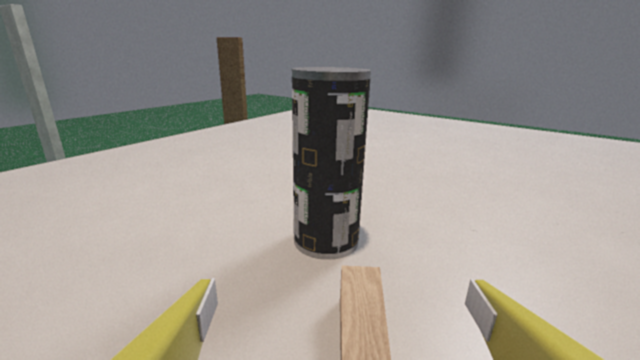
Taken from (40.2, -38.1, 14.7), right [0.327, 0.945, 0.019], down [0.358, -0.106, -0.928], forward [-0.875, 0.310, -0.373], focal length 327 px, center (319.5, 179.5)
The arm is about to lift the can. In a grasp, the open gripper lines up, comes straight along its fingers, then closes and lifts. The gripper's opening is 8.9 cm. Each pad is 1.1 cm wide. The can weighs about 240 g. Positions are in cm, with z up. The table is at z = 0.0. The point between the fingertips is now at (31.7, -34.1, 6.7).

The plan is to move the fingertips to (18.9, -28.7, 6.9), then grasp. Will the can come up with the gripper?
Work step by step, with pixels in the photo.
Open fingertips: (284, 160) and (402, 162)
Their height above the table: 6.9 cm
Way in: clear.
The fingers overlap it by 2.7 cm from their tips.
Width at the pads: 5.2 cm
Once gripped, the pads press on it head-on.
Weight: about 240 g
Center of mass: (328, 163)
The pads can hold that.
Answer: Yes.
